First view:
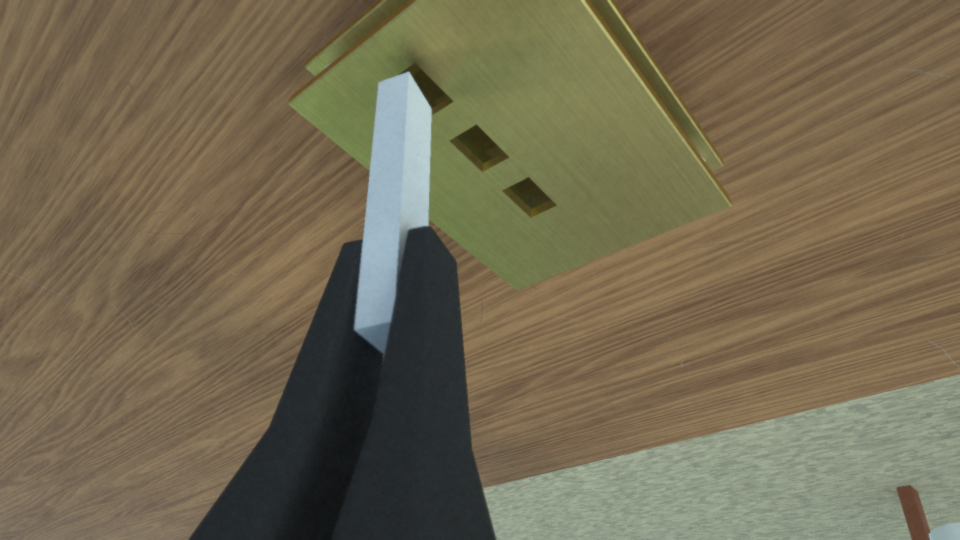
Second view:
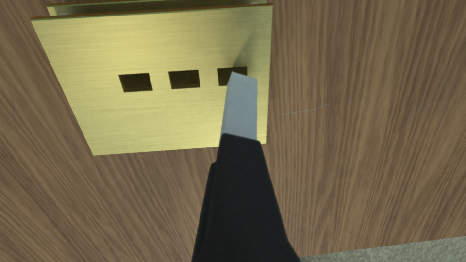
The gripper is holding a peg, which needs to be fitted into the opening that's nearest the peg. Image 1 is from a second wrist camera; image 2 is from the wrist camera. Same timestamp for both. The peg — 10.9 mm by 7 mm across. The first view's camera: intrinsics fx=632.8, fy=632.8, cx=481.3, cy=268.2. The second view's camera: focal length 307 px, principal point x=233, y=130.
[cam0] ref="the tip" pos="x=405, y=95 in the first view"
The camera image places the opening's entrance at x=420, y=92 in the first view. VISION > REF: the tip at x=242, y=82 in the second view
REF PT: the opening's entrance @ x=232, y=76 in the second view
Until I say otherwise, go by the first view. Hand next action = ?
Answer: Swing the peg's rear end 8 degrees to the left, pivoting on its tip. Twist it 19 degrees anticlockwise, as seen from its rear end. Shift the peg 3 mm to the right and 2 mm away from the viewer. Then slide it straight in.
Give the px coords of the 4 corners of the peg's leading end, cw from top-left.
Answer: x=378, y=82, x=408, y=71, x=431, y=108, x=402, y=118
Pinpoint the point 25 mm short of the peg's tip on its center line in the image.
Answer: x=400, y=185
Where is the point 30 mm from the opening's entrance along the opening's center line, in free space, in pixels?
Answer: x=396, y=189
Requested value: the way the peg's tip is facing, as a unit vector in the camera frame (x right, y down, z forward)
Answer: [-0.02, -0.83, 0.55]
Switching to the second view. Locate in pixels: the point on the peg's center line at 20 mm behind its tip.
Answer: x=239, y=113
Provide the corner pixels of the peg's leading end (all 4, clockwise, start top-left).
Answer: x=231, y=71, x=257, y=79, x=251, y=92, x=227, y=85
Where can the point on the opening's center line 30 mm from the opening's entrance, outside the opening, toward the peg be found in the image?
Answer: x=238, y=120
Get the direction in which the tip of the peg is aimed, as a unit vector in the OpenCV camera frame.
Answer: [0.06, -0.68, 0.73]
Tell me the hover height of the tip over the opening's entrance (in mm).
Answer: 5 mm
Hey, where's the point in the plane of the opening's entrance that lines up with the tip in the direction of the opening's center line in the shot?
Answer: x=241, y=75
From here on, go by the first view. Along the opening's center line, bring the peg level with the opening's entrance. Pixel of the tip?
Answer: x=409, y=81
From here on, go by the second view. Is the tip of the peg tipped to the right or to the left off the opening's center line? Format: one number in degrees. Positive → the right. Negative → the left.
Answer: 8
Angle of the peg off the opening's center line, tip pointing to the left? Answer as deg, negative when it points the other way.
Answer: -8
